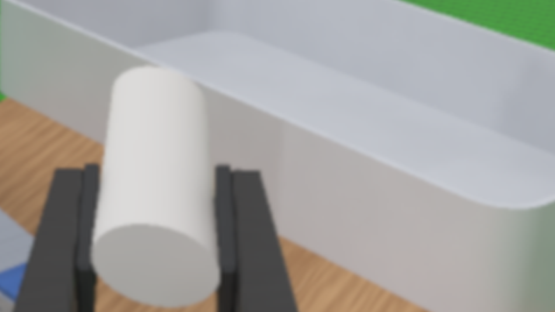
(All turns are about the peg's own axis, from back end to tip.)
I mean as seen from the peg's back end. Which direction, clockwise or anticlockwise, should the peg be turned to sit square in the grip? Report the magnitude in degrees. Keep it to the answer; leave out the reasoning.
anticlockwise, 16°
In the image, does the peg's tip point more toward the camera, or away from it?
away
